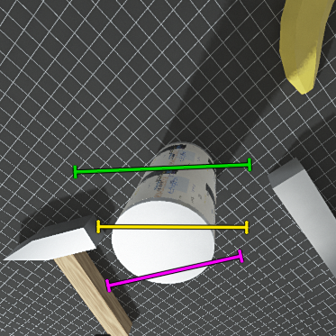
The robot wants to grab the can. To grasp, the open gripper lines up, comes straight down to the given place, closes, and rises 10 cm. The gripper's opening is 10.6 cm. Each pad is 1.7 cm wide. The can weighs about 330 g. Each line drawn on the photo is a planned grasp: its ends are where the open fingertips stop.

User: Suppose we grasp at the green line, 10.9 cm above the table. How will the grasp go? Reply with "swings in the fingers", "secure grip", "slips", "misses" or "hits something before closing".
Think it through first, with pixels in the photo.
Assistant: Open fingertips: (75, 171) and (249, 164)
Way in: clear.
Between the pads: nothing. They close 0.7 cm to the side of it.
Answer: misses
